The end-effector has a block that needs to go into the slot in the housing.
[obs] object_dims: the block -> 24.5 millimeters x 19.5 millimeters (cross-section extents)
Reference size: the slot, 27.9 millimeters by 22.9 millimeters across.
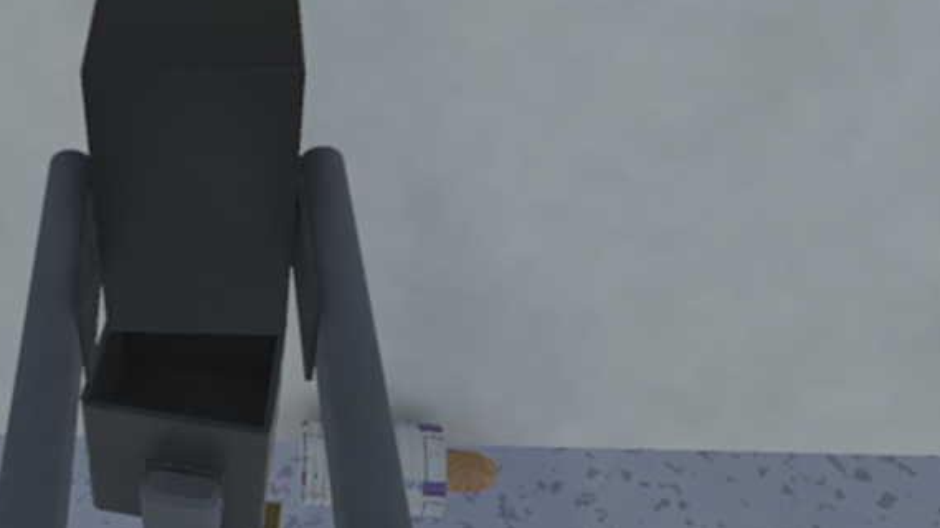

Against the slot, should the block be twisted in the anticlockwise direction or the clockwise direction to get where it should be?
clockwise
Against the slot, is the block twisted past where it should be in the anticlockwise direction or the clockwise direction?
anticlockwise
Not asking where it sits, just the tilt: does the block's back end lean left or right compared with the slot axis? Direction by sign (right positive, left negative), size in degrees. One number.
-1
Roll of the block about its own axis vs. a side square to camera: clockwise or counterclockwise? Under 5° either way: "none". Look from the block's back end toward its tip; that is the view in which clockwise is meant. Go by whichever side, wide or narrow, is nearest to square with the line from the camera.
none
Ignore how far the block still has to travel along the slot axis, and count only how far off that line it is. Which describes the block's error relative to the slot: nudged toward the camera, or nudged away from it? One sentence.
It's nudged toward the camera.
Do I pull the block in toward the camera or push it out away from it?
Push it out away from the camera, 5.4 mm.
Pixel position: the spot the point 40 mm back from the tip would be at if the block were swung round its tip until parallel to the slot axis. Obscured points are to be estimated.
(200, 49)
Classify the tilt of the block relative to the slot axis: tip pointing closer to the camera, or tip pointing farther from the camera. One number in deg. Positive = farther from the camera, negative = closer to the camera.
0
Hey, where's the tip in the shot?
(198, 283)
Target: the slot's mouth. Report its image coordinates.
(187, 357)
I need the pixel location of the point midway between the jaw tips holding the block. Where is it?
(196, 179)
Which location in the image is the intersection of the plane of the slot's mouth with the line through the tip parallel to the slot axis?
(196, 383)
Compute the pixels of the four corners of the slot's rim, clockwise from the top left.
(120, 294), (280, 317), (263, 428), (87, 400)
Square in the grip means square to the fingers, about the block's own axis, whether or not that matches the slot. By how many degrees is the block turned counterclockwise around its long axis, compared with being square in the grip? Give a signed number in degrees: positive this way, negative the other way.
-2
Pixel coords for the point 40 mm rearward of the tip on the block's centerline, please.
(195, 48)
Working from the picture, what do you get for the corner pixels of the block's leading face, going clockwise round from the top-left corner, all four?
(119, 234), (281, 237), (285, 337), (106, 332)
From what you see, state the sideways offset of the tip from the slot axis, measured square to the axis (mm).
5.6 mm
